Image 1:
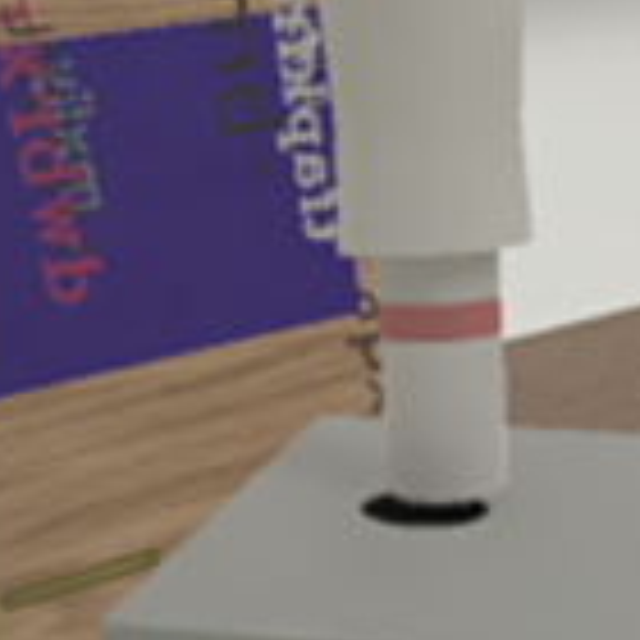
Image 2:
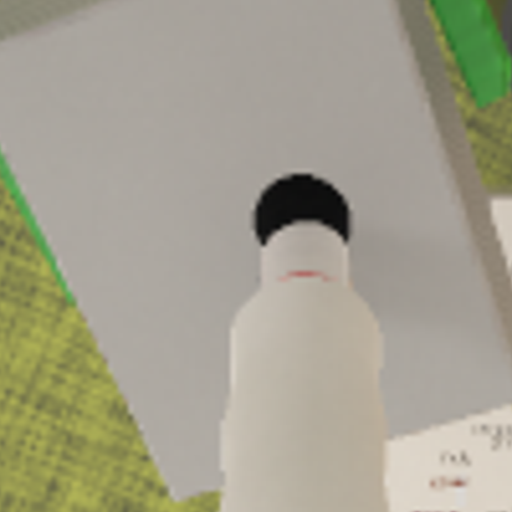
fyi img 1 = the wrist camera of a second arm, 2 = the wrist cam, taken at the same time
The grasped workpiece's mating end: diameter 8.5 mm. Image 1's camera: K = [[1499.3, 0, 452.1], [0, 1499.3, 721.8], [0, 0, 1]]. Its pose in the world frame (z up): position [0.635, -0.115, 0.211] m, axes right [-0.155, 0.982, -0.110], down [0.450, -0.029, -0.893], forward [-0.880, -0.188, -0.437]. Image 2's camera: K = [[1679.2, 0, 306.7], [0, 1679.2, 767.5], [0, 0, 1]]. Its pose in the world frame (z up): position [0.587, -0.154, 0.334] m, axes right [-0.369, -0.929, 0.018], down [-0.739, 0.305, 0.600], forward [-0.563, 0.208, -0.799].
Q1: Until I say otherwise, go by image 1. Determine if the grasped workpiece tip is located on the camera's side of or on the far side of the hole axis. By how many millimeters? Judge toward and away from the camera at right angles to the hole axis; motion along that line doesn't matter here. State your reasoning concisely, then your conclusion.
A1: Image 1: leading end at (449, 487), hole at (425, 508)
Image 2: leading end at (306, 263), hole at (302, 222)
Let g be the gap along the axis, d the offset away from image 1's camera, and s the offset to the right in image 1
s ≈ 1.7 mm
In image 1 it looks 1.5 mm out along the axis: 0.95 g + 0.3 d = 1.5
In image 2 it looks 1.1 mm across the axis (right is positive): 0.68 d - 0.73 s = 1.1
Solving: g = 0.5 mm, d = 3.4 mm
Answer: 3.4 mm to the far side
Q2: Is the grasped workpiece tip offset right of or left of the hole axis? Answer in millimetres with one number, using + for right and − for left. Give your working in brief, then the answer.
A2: Leading end at (449, 487), hole at (425, 508)
Gap along the axis ≈ 0.5 mm
Pushed straight in, it lands at (449, 494)
Its miss has a component of 23.5 px right
Scale that way ≈ 14.11 px/mm
Offset = 23.5 / 14.11 = 1.7 mm
Answer: +1.7
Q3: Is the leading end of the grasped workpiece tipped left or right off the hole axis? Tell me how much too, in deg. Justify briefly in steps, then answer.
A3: Leading end at (449, 487)
20 mm back along its center line: (432, 192)
If it were straight, that would be at (454, 193)
The difference has a component of 21.5 px left
At about 15.08 px/mm, that's 21.5 / 15.08 = 1.4 mm
Its rear end leans asin(1.4 / 20) = 4° that way, so its leading end points right
Answer: 4° right
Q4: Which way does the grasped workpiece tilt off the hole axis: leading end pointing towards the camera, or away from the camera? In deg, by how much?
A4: 3° towards
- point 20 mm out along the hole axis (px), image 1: (428, 207)
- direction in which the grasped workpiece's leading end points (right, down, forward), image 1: [0.05, 0.92, 0.39]
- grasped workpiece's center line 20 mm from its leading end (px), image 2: (305, 366)
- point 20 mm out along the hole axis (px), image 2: (281, 320)
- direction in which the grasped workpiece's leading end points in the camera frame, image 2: [0.00, -0.66, 0.75]
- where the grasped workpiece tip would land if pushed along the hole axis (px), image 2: (306, 261)
